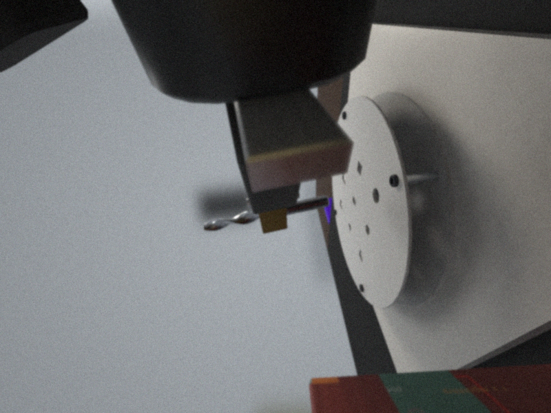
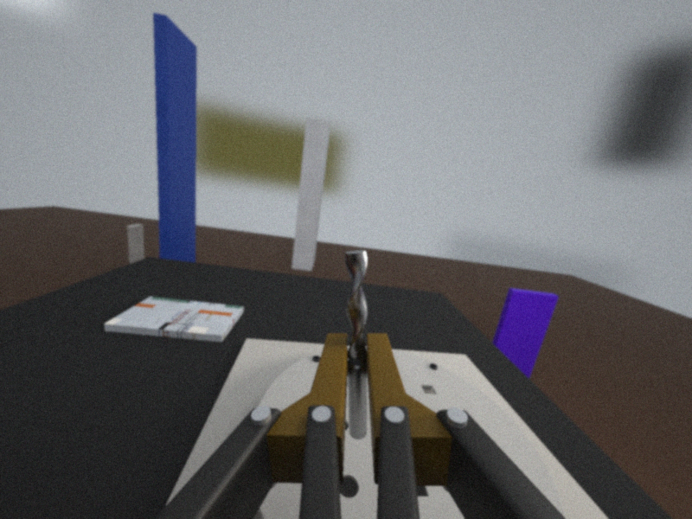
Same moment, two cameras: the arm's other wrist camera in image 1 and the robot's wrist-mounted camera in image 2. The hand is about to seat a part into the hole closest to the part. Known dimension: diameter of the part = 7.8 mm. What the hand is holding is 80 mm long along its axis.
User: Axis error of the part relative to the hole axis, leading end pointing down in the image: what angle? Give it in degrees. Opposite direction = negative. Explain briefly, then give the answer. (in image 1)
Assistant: Leading end at (327, 200)
50 mm back along its center line: (251, 216)
If it were straight, that would be at (251, 209)
The difference has a component of 7.6 px down in the image
At about 1.54 px/mm, that's 7.6 / 1.54 = 4.9 mm
Its rear end leans asin(4.9 / 50) = 6° that way, so its leading end points up in the image
Answer: -6
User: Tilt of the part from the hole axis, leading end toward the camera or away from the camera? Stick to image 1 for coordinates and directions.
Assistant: away
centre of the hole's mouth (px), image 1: (375, 195)
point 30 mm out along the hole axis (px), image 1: (329, 200)
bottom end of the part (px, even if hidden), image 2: (358, 432)
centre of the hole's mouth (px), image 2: (348, 485)
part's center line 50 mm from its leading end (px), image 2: (356, 328)
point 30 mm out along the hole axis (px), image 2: (358, 433)
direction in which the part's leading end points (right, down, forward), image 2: [0.02, 0.96, 0.27]
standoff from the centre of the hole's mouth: 31.1 mm
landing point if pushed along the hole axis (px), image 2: (347, 487)
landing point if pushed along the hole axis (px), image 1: (376, 195)
